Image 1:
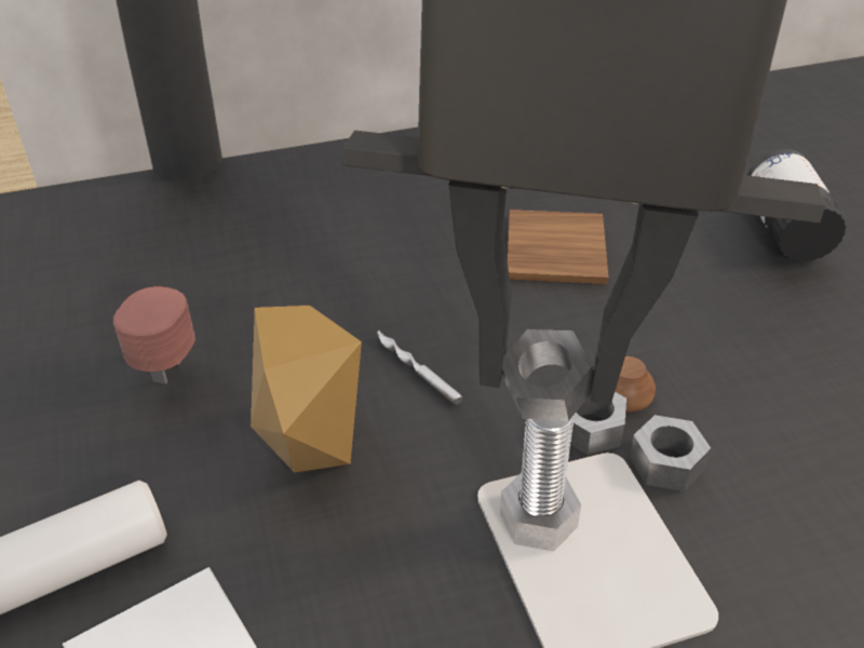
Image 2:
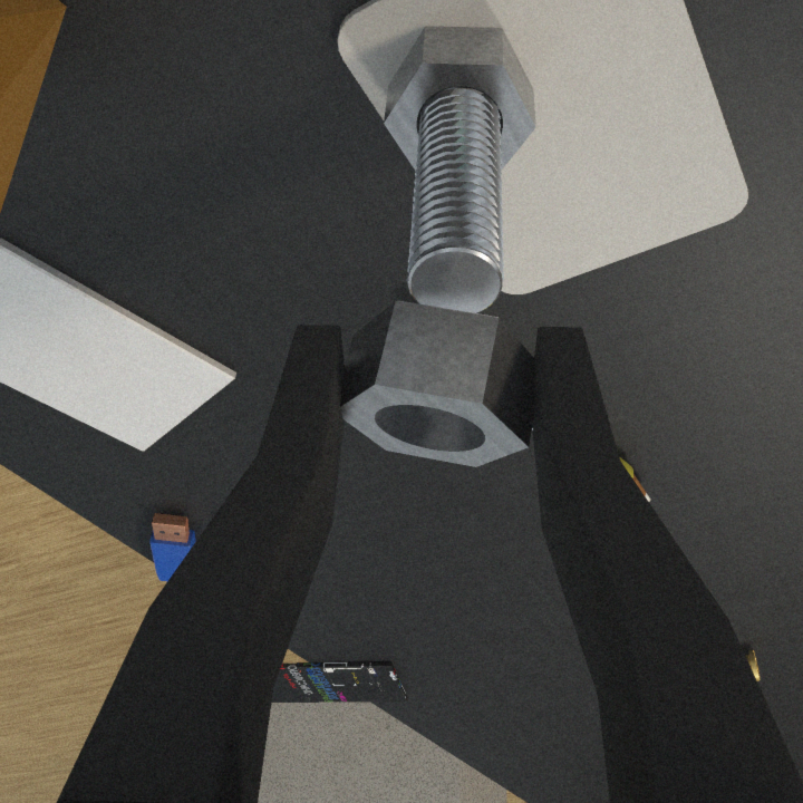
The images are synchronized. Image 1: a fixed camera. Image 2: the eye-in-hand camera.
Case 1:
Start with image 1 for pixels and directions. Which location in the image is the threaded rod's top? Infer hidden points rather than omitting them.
(550, 413)

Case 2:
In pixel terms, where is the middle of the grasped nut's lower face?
(550, 386)

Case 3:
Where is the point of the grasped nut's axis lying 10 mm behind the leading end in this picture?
(546, 369)

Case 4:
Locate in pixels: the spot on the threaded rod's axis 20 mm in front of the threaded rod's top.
(555, 369)

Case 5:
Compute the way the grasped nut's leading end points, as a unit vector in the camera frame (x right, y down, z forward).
[0.22, 0.57, 0.79]

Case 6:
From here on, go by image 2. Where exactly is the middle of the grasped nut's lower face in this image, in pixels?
(446, 348)

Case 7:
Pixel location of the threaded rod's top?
(455, 285)

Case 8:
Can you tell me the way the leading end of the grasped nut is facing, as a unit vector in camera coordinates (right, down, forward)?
[0.21, -0.90, 0.38]

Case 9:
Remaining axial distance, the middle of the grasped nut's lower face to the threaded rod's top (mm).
13.3 mm

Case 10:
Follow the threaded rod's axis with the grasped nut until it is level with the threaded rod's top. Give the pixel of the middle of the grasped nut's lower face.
(449, 288)

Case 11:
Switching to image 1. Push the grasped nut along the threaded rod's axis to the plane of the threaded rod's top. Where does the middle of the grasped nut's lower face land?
(547, 414)

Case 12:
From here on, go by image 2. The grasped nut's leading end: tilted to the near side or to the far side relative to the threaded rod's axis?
near side

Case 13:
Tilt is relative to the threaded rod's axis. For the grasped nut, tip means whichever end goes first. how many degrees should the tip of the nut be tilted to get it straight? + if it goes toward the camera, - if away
-15.5°

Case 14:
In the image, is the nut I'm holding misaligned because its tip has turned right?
Yes

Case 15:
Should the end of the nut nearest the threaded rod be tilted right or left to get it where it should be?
left

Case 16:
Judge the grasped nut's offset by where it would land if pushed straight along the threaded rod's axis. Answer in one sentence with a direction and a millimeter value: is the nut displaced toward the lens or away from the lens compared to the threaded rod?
It is displaced 0.8 mm away from the lens.

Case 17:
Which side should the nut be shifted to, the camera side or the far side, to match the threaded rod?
The camera side, 0.8 mm.
